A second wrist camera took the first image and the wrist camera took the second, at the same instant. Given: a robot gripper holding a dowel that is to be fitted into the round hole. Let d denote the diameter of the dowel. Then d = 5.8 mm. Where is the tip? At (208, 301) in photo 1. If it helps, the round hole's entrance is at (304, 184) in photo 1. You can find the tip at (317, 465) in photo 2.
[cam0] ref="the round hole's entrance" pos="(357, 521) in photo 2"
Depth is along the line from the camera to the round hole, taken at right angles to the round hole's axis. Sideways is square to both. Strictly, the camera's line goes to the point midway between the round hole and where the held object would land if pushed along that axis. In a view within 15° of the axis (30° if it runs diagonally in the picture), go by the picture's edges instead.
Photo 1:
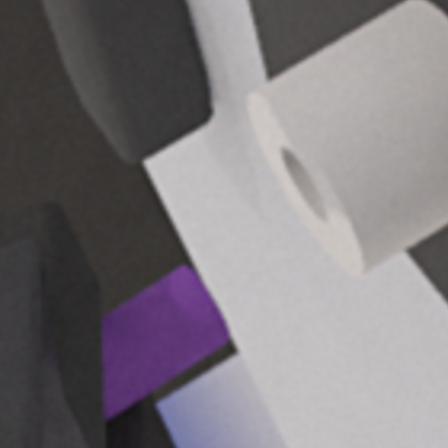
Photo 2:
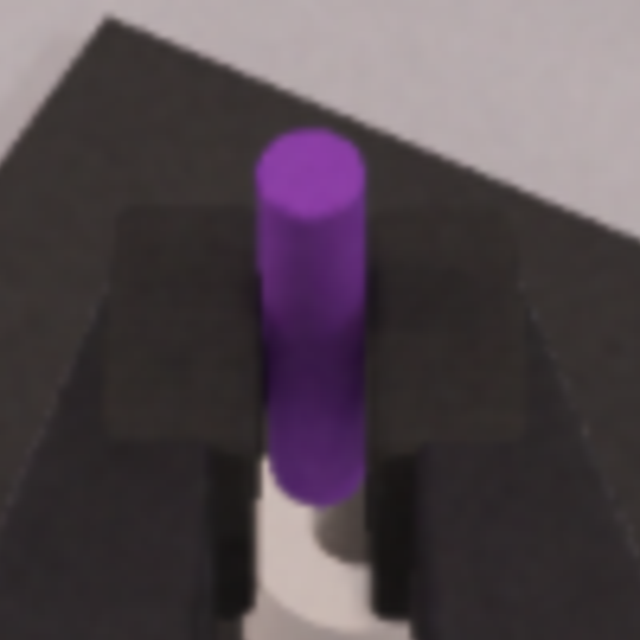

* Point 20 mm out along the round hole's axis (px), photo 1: (60, 331)
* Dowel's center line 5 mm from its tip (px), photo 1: (148, 340)
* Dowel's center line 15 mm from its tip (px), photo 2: (314, 324)
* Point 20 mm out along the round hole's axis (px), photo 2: (361, 337)
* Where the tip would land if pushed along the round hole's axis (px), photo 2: (316, 554)
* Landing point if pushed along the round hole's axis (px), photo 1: (331, 226)
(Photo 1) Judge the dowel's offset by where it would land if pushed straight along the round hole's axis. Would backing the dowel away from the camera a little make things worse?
No
